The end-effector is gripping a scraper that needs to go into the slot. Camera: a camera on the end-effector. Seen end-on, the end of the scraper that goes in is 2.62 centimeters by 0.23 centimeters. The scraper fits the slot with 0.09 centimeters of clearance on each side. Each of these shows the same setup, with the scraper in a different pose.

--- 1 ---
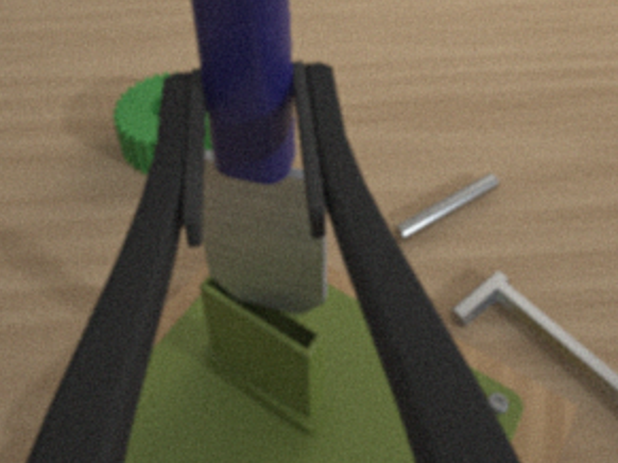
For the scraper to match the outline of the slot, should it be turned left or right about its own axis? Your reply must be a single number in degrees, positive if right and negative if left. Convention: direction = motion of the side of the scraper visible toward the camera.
-18

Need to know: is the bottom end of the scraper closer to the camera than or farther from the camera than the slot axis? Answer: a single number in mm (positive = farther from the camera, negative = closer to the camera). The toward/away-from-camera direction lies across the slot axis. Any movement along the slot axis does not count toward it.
0.6

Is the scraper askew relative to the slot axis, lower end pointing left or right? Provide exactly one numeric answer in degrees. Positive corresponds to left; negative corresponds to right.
0

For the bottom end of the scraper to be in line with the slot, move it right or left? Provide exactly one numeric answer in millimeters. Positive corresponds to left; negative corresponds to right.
2.1

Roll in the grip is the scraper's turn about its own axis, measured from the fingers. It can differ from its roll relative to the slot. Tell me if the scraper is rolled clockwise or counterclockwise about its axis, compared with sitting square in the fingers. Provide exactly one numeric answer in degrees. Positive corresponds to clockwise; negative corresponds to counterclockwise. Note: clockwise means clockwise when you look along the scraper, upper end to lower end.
21

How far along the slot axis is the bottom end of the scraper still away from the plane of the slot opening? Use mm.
0.2 mm

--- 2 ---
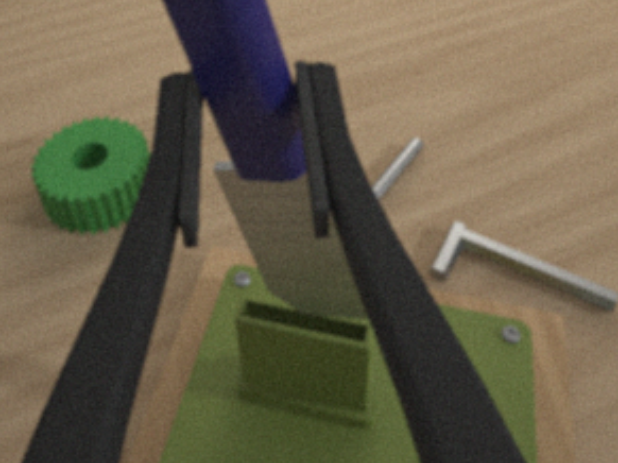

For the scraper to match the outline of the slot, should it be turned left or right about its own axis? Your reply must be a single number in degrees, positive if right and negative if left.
1

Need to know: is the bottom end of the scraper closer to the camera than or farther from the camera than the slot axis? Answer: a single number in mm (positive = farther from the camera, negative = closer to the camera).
-0.9

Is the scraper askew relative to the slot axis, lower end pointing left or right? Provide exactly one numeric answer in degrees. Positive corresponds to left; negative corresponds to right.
-13

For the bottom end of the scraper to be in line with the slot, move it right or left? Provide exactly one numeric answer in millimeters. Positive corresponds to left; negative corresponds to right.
7.1

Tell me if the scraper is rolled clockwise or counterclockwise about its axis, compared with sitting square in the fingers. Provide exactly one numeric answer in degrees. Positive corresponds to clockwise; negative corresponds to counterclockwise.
20

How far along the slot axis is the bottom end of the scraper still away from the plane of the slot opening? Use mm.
4.0 mm

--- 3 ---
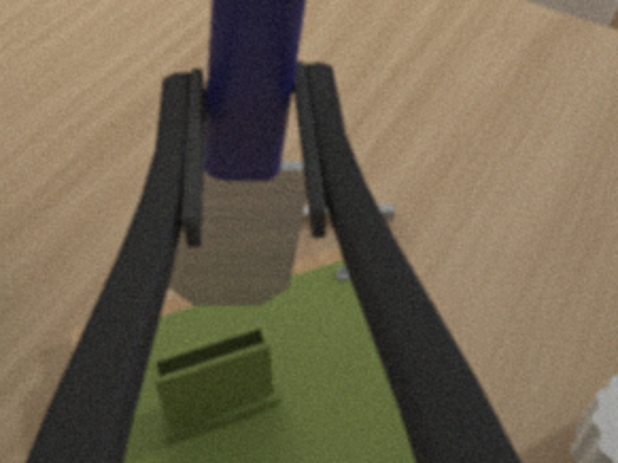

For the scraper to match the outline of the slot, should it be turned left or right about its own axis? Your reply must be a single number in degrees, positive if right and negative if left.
15

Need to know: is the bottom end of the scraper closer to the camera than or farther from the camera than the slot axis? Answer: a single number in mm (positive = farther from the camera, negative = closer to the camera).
-4.8

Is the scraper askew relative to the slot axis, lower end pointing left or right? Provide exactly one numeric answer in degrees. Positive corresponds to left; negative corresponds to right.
8

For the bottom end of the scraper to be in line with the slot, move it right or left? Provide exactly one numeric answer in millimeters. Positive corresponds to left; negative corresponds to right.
5.7

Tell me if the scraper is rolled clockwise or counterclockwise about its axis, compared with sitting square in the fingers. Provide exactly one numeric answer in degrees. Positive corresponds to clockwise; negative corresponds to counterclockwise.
0

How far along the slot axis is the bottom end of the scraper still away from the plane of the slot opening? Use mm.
30.4 mm

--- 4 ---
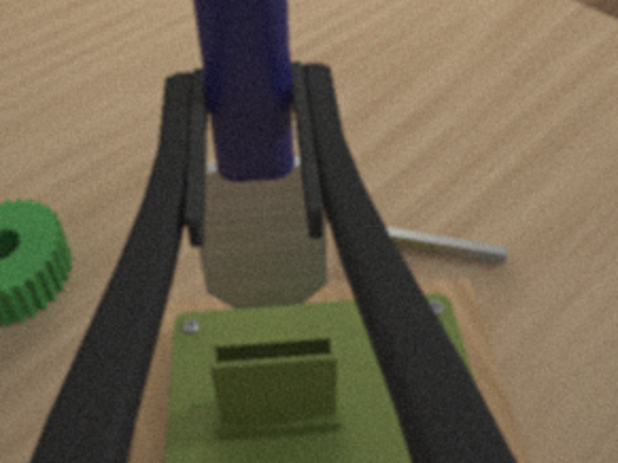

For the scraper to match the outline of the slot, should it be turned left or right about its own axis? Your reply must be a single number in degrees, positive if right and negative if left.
0

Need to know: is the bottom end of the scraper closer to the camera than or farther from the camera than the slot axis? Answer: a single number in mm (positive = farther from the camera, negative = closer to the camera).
0.0

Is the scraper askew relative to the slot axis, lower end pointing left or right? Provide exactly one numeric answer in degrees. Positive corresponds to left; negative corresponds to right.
0

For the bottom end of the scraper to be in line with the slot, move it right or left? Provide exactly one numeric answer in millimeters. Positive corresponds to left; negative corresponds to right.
0.0

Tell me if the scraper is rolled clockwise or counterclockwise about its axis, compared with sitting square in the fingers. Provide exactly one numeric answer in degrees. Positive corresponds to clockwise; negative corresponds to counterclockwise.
0

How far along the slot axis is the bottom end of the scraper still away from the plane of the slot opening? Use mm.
19.5 mm

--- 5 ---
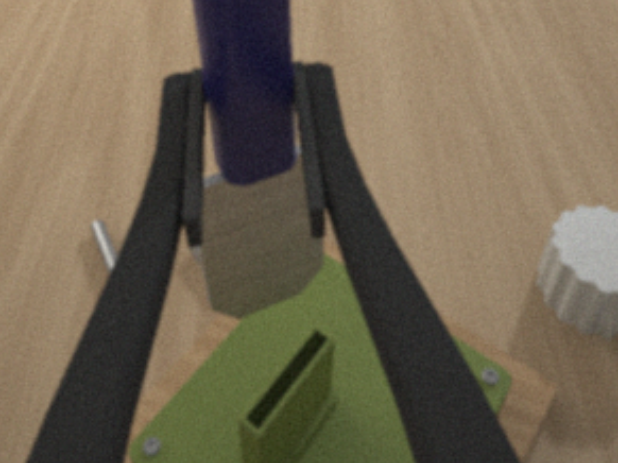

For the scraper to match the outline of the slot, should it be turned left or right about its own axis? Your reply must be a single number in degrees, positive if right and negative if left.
28

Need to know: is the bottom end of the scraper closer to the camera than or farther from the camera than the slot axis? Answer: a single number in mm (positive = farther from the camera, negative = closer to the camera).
3.6

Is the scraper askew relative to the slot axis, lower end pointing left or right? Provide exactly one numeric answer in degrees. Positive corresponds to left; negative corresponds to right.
-2

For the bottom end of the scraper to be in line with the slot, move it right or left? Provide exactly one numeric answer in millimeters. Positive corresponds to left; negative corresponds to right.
-4.5

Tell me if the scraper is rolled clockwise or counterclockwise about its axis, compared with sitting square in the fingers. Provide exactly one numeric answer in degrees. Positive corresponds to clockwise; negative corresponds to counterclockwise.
-20

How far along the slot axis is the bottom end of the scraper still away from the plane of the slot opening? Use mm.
24.8 mm
